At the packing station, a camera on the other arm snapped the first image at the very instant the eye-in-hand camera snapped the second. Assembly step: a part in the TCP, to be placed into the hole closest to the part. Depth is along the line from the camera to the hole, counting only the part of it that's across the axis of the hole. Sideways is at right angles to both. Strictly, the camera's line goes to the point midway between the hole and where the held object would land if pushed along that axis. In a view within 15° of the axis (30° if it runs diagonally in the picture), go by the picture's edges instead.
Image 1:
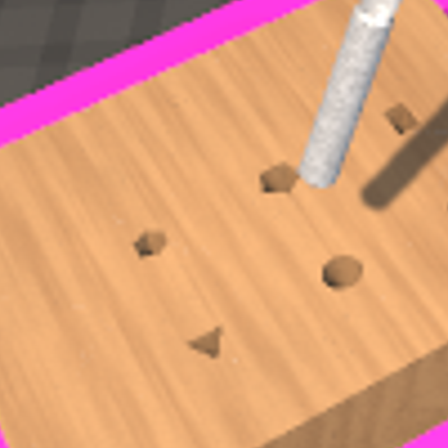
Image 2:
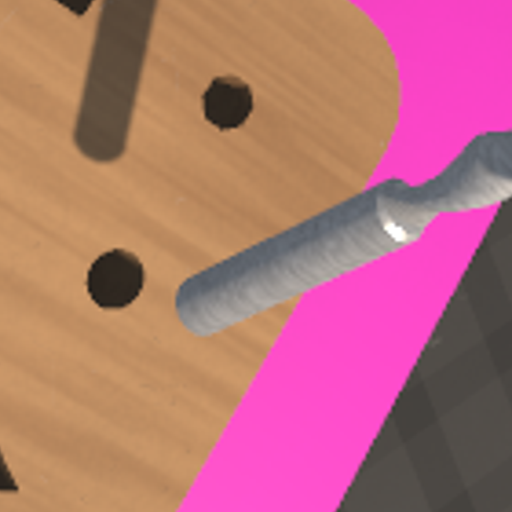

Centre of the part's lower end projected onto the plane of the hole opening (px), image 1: [341, 272]
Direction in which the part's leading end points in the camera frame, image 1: [-0.33, 0.82, 0.47]
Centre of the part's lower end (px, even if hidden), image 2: [196, 307]
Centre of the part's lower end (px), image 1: [316, 177]
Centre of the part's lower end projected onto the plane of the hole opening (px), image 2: [114, 279]
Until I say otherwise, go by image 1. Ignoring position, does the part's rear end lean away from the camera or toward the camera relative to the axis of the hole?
Away
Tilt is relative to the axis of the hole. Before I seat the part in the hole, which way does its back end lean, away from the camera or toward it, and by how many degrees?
Away from the camera, by 7 degrees.
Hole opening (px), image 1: [342, 272]
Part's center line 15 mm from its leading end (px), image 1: [348, 86]
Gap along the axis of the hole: 20.4 mm
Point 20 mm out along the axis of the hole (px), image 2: [195, 306]
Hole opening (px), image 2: [115, 279]
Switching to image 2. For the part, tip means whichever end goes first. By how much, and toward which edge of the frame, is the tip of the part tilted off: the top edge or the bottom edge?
27° toward the bottom edge
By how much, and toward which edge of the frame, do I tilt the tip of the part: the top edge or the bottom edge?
27° toward the top edge
